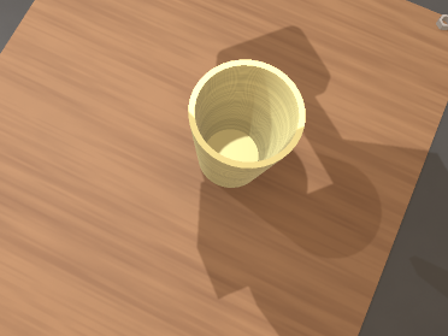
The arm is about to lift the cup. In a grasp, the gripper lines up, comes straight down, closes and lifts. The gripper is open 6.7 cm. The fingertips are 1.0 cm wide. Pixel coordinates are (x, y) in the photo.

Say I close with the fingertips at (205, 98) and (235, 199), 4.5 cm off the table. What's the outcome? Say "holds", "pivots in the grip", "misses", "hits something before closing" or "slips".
hits something before closing
